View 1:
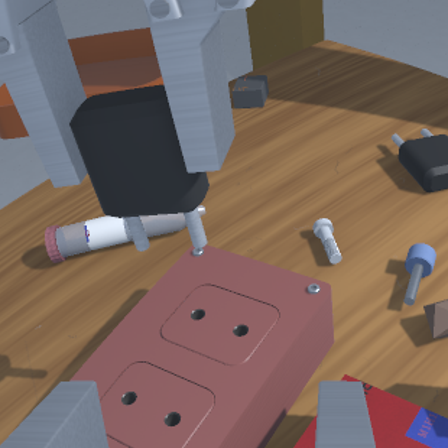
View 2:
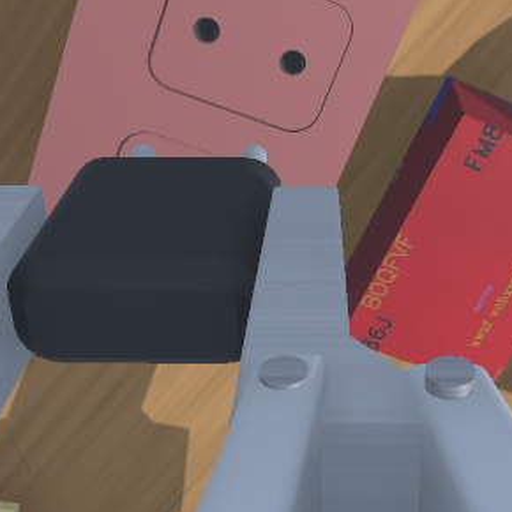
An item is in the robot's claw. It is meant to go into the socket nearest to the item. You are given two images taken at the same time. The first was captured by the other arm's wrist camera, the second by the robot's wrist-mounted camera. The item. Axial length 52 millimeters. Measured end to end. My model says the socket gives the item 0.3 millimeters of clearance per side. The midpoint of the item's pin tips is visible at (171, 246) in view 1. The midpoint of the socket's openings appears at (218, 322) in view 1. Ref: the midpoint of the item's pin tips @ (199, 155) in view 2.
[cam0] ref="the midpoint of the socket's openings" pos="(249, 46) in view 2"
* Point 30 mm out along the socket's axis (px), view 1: (202, 260)
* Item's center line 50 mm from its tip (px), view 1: (125, 102)
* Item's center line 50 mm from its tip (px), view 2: (135, 318)
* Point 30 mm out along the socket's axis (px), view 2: (239, 98)
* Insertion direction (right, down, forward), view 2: [-0.04, -0.47, 0.88]
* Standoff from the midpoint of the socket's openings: 41 mm
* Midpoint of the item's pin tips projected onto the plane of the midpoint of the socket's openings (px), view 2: (220, 73)
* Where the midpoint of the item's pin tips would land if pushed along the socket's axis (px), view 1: (198, 334)

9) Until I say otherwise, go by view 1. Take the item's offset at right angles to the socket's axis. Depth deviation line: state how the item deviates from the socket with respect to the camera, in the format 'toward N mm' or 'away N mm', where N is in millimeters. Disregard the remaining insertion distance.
toward 3 mm

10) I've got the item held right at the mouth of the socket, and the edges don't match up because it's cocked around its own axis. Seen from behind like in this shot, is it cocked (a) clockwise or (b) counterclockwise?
b

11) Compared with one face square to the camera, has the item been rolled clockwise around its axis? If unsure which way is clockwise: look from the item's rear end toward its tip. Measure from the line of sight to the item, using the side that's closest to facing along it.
Yes

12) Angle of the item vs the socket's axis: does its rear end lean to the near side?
No
